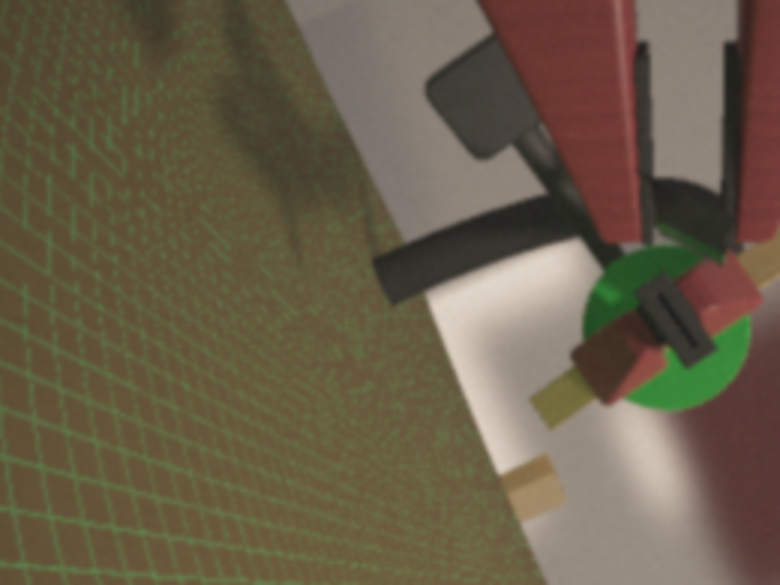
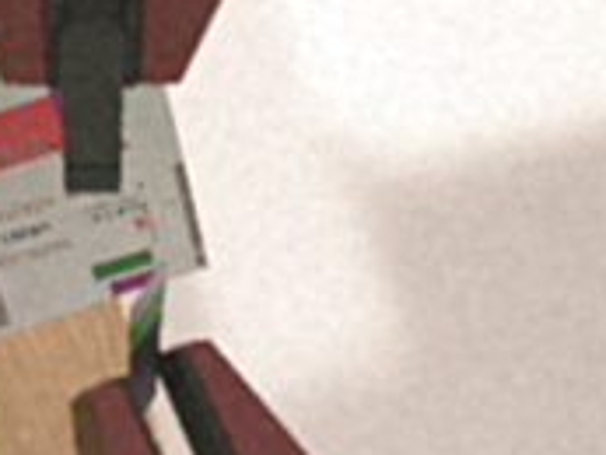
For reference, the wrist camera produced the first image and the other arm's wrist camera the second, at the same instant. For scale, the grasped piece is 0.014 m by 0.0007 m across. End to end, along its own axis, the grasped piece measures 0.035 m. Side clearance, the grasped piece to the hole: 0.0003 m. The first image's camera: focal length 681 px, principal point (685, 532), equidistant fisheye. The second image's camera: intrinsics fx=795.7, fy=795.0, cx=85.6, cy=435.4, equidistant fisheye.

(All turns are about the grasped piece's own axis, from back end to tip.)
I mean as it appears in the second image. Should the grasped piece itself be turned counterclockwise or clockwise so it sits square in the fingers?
Clockwise
